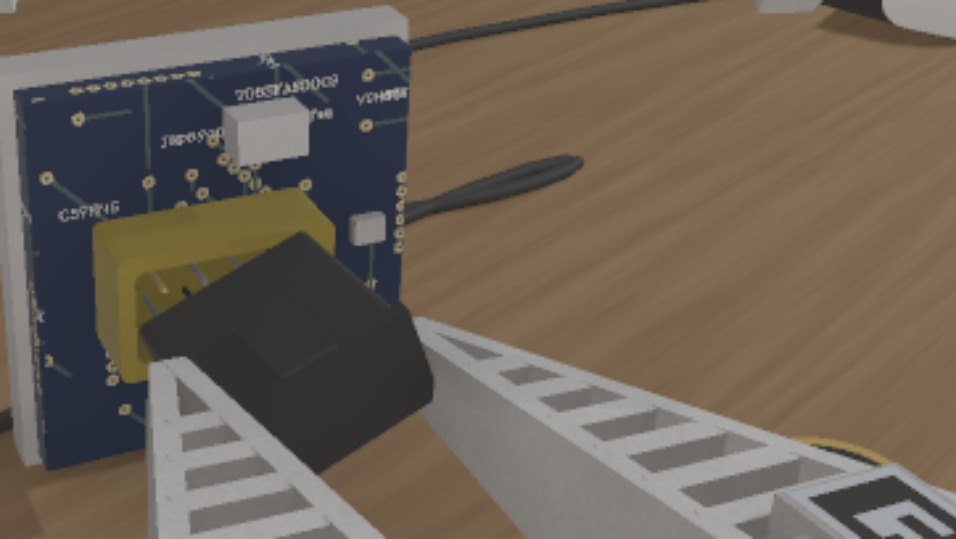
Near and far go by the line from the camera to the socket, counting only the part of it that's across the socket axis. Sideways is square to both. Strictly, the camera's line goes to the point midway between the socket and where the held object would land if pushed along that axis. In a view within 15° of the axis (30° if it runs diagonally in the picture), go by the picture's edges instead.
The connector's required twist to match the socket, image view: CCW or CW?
CW
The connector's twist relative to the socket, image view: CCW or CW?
CCW
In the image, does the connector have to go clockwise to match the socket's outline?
Yes.
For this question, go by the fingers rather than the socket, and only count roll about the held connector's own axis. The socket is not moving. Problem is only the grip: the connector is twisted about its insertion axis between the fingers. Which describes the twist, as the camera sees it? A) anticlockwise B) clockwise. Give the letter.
A
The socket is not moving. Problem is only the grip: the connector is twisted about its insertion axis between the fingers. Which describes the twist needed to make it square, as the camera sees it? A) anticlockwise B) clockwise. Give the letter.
B
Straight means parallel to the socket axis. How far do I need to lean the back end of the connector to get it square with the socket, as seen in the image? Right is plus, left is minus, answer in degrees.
-3.9°
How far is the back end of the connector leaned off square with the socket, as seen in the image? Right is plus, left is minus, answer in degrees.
3.9°
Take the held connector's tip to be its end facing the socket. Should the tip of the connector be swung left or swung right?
It should be swung right.
